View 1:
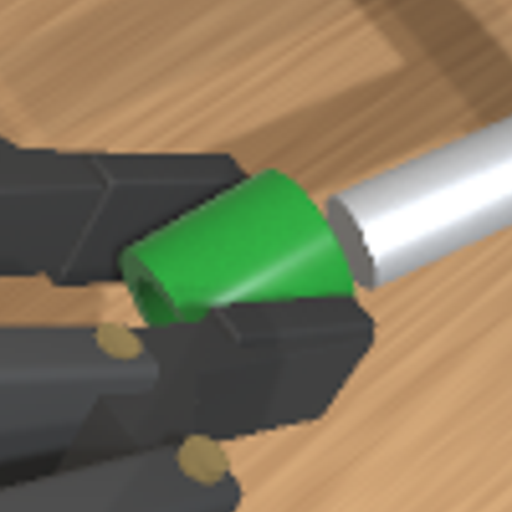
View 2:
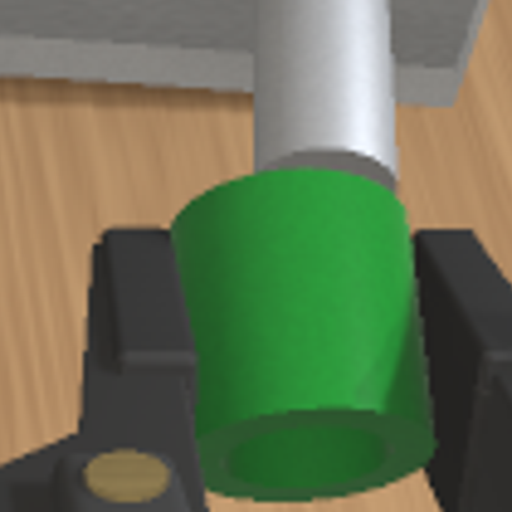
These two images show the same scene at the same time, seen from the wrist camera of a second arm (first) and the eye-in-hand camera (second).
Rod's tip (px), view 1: (349, 243)
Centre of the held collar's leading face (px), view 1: (307, 240)
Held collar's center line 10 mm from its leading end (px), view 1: (236, 282)
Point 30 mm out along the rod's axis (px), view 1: (117, 352)
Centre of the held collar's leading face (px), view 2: (287, 229)
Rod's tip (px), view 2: (325, 190)
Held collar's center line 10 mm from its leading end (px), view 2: (297, 342)
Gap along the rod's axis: 3.9 mm
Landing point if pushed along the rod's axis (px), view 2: (288, 189)
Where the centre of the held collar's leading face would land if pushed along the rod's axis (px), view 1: (336, 227)
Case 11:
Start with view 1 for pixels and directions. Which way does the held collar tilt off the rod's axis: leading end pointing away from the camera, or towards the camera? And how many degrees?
1° away
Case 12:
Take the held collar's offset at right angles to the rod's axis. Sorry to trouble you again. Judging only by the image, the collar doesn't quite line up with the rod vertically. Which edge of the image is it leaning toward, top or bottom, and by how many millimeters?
Top, 2.4 mm
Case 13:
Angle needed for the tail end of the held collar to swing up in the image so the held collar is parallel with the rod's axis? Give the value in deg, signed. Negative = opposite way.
6
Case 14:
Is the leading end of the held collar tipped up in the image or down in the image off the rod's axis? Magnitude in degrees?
6° up
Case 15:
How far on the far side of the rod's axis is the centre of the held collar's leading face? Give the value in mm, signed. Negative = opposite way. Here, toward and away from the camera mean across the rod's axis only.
1.9
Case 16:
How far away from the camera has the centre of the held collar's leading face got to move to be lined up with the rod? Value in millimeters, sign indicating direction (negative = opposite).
-1.9
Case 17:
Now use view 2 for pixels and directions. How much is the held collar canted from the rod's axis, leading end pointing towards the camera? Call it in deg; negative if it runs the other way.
3
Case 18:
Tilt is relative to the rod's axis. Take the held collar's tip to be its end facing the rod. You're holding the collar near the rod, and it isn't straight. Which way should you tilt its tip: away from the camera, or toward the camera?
away
